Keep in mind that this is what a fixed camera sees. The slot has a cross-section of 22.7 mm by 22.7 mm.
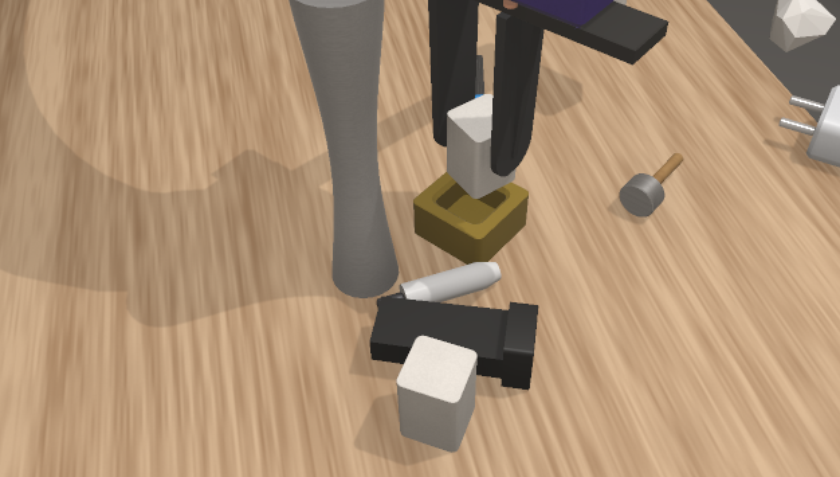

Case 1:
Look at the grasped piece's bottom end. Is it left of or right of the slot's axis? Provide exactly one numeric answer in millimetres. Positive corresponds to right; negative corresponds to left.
3.6

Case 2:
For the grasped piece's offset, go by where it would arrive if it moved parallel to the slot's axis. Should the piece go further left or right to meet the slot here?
left

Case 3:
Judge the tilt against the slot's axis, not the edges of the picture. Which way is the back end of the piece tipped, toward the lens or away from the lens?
Toward the lens

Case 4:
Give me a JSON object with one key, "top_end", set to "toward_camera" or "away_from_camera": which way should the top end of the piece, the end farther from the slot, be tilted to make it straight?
{"top_end": "away_from_camera"}

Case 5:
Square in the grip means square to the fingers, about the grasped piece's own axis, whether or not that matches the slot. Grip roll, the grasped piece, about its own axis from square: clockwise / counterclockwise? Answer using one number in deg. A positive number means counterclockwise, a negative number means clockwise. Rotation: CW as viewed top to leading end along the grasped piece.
-16

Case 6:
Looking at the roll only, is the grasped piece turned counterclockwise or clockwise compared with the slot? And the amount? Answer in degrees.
16 degrees clockwise

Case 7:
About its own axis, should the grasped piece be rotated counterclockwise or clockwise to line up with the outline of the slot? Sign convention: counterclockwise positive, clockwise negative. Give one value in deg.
16

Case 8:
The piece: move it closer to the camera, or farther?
Closer

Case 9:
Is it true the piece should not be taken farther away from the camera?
Yes

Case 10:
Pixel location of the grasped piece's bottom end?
(480, 174)

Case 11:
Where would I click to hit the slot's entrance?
(471, 196)

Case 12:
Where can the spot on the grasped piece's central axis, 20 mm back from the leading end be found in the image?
(482, 139)

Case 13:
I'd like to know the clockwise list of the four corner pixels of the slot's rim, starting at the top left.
(433, 199), (466, 170), (508, 193), (476, 223)

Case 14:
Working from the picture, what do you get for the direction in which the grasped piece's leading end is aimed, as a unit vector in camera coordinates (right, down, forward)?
[0.03, 0.67, 0.74]

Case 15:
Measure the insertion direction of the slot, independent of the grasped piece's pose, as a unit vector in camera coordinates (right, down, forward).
[0.03, 0.70, 0.71]

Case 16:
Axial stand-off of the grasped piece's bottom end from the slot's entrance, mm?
6.9 mm

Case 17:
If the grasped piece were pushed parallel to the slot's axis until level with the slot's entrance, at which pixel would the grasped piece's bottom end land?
(480, 186)
